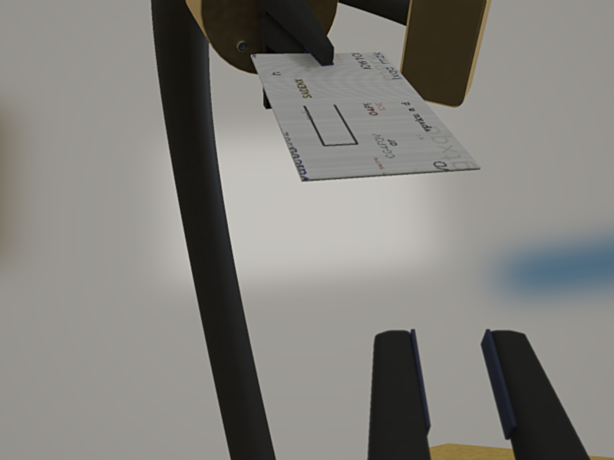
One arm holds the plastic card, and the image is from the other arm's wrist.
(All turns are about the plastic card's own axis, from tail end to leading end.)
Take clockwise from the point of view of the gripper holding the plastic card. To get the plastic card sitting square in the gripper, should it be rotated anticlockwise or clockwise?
Clockwise
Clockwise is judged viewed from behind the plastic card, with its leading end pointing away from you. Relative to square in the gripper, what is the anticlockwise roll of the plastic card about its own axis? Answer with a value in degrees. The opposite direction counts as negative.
+2.7
